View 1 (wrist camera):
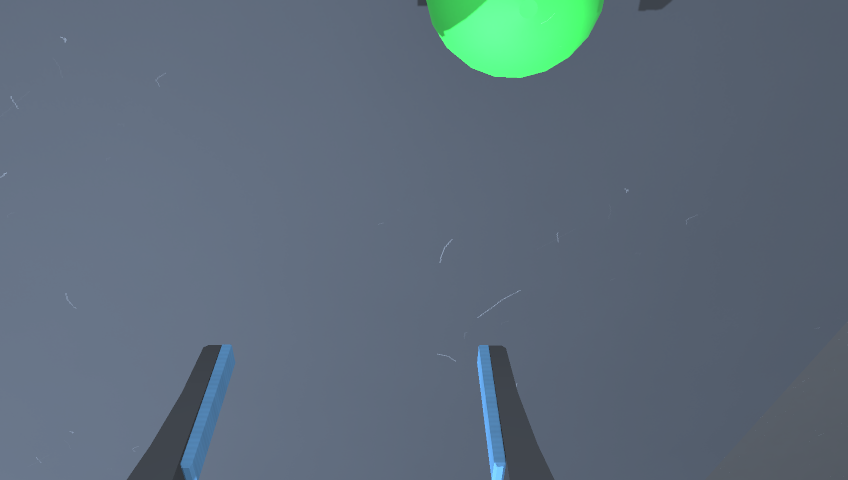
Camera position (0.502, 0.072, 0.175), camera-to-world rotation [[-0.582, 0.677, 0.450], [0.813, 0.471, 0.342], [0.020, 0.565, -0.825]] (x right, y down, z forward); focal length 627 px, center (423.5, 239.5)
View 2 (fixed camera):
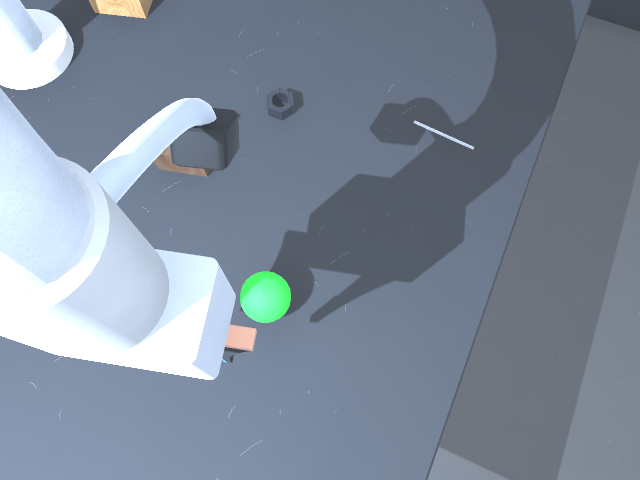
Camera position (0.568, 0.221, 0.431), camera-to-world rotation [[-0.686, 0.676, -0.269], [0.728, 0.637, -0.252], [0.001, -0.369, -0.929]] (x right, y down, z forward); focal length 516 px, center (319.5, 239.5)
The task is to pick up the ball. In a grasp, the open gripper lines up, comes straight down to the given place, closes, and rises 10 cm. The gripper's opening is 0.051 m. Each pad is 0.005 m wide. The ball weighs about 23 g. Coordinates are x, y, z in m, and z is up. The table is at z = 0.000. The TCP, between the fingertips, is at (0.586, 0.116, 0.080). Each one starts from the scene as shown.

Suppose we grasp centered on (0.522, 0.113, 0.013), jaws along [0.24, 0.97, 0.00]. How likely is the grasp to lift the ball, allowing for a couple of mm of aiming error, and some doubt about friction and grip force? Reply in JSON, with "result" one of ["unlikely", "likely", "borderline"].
{"result": "likely"}

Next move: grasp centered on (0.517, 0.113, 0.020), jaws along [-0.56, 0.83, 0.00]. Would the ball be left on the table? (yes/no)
no

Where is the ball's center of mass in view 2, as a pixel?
(265, 296)

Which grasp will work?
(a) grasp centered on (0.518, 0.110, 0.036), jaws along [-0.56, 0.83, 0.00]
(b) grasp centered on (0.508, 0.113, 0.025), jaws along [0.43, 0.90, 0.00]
(b)

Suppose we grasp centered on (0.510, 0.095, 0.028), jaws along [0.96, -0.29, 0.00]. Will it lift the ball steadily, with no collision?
No

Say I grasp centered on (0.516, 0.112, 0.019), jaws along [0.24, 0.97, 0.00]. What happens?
It's held firmly, and lifts cleanly.
